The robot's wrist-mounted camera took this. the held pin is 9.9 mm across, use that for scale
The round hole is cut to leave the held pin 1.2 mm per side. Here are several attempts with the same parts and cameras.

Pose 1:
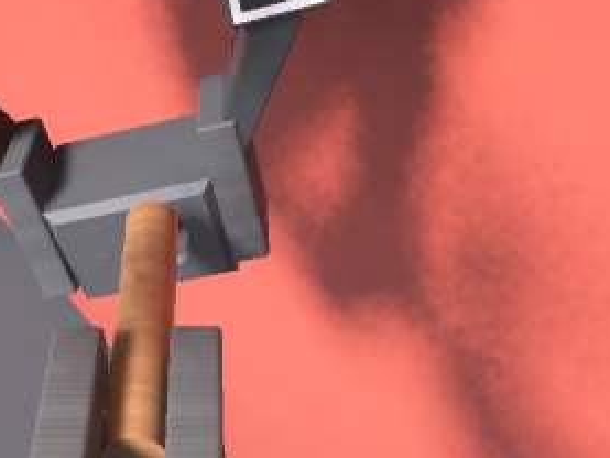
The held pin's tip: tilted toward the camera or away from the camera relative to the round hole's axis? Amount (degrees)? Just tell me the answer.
Away, 4.1°

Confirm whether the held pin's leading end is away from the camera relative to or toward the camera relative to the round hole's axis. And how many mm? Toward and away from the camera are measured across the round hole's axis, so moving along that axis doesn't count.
Toward, 11 mm
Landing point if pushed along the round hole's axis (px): x=154, y=200

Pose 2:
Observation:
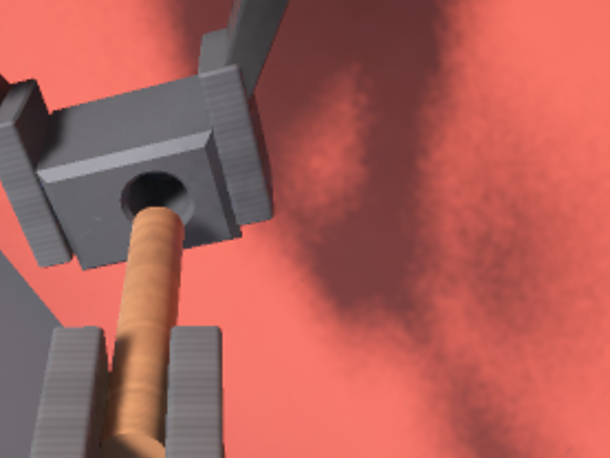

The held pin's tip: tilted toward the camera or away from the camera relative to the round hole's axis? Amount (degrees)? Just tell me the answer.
Away, 2.2°

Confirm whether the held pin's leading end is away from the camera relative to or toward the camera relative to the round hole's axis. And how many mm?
Away, 2 mm
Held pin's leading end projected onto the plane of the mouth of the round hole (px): x=159, y=210

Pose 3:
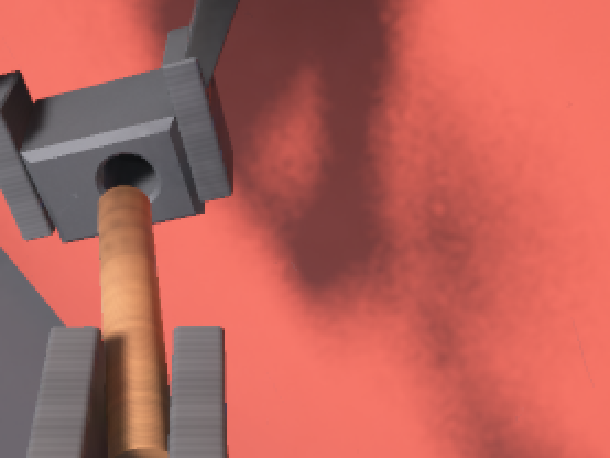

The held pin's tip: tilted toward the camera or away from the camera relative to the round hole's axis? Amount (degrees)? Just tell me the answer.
Toward, 4.3°

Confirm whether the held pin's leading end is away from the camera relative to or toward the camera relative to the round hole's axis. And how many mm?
Toward, 12 mm
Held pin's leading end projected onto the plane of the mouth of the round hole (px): x=133, y=133
